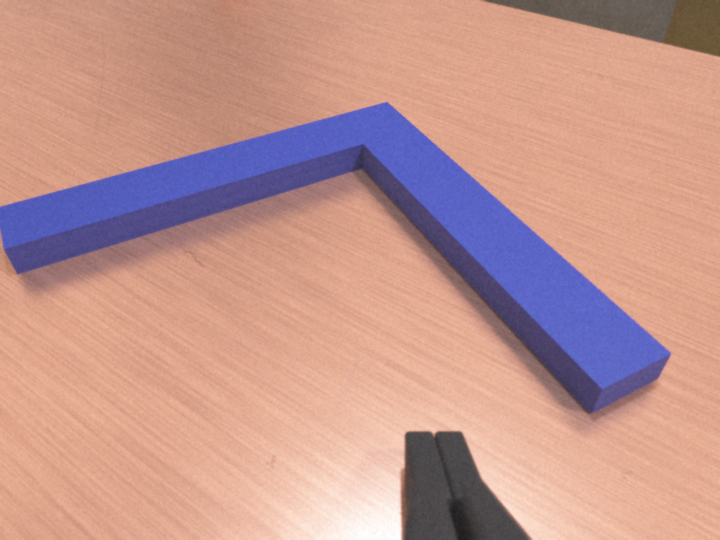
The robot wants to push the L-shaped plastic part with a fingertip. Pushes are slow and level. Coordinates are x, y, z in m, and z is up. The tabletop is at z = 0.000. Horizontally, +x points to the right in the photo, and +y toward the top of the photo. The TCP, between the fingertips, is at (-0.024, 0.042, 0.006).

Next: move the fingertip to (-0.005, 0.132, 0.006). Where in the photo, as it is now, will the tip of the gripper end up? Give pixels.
(467, 214)

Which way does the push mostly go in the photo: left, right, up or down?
up

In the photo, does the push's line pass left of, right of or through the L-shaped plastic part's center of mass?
Right of it

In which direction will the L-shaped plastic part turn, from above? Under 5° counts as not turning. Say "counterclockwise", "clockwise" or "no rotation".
counterclockwise

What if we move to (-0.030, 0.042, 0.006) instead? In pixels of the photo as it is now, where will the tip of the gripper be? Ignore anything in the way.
(404, 461)

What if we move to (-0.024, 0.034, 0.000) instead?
(434, 507)

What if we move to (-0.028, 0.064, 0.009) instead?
(408, 376)

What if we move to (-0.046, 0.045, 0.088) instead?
(317, 146)
